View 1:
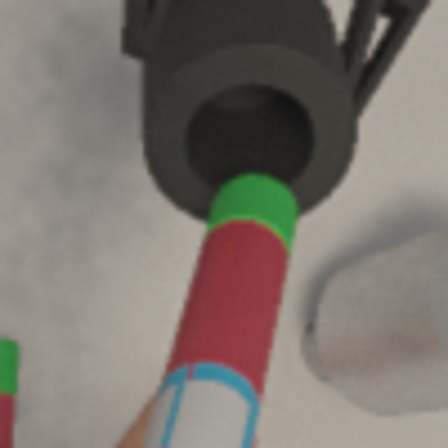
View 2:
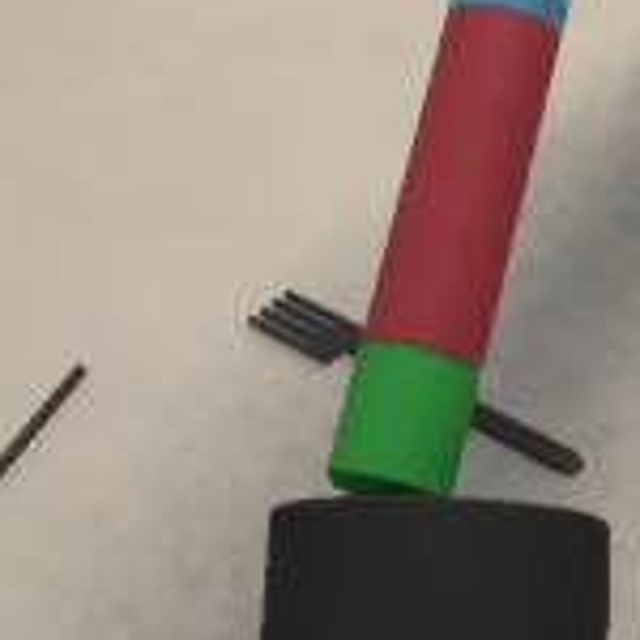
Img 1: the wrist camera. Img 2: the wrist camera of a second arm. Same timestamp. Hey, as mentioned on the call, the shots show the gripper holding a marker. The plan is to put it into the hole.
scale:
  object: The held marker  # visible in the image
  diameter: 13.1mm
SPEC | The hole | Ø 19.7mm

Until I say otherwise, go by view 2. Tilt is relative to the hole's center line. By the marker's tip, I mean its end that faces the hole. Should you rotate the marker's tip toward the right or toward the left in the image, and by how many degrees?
Toward the right, 11°
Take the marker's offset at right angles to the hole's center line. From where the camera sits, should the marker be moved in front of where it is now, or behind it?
in front
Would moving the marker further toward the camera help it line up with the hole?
Yes
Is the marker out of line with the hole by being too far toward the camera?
No
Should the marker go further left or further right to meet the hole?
right
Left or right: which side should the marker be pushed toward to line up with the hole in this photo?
right
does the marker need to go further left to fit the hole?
no
